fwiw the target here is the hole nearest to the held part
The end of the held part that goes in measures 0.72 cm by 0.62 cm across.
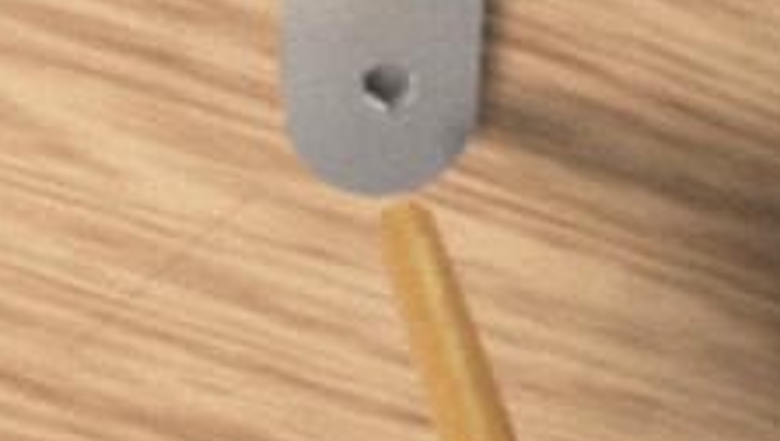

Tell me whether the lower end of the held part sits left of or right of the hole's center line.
left
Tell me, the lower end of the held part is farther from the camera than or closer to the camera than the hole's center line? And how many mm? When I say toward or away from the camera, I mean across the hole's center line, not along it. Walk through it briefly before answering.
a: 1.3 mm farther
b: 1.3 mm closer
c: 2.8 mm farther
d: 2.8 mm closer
Tip at [403, 224], hole at [388, 87]
Gap along the axis ≈ 33.1 mm
Pushed straight in, it lands at [379, 109]
Its miss has a component of 19.7 px farther from the camera
Scale that way ≈ 7.01 px/mm
Offset = 19.7 / 7.01 = 2.8 mm
Answer: c
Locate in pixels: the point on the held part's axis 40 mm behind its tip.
[467, 410]
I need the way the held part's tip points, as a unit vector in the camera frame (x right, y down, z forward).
[0.03, -0.57, 0.82]
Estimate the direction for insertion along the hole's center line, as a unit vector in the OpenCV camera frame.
[0.09, -0.57, 0.81]
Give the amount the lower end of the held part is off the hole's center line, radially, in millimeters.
3.4 mm
